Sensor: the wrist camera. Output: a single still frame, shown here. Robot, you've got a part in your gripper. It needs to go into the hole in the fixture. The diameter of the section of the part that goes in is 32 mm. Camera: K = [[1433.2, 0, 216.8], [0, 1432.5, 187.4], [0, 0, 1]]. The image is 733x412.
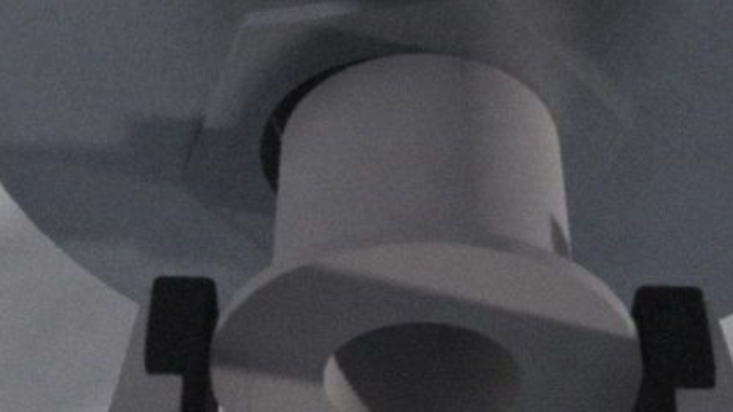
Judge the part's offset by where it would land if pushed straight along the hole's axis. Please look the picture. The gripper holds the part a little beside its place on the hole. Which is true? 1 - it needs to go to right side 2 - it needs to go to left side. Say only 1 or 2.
2
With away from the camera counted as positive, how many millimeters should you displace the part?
0.7 mm
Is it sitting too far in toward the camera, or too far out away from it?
Too far in toward the camera
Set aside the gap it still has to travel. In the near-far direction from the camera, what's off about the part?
It's too near the camera.
